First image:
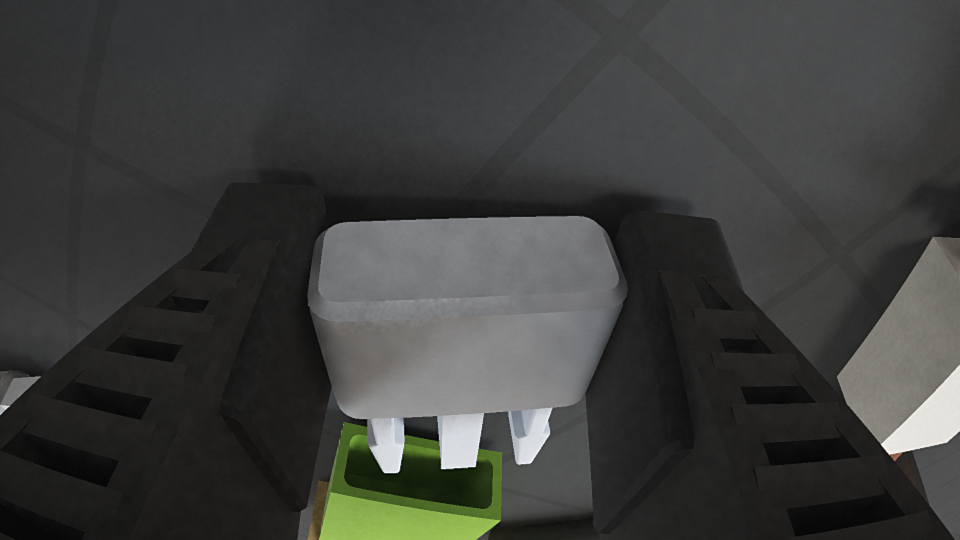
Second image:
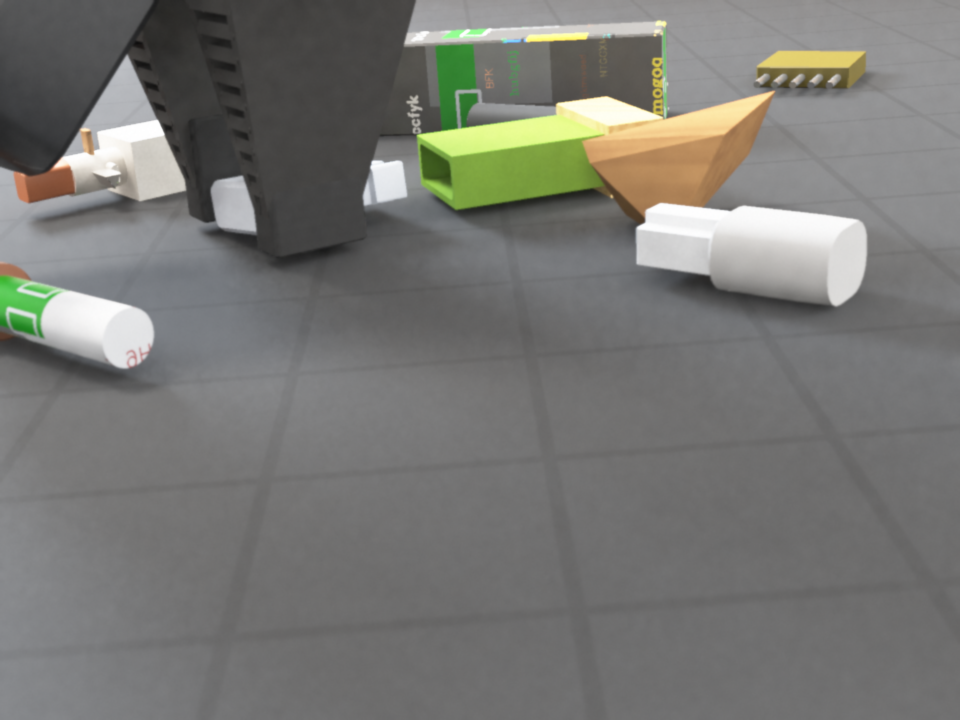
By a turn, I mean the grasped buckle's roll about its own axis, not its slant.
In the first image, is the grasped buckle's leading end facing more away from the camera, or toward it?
away
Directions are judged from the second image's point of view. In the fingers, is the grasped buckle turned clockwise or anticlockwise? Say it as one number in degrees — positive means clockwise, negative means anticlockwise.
-9
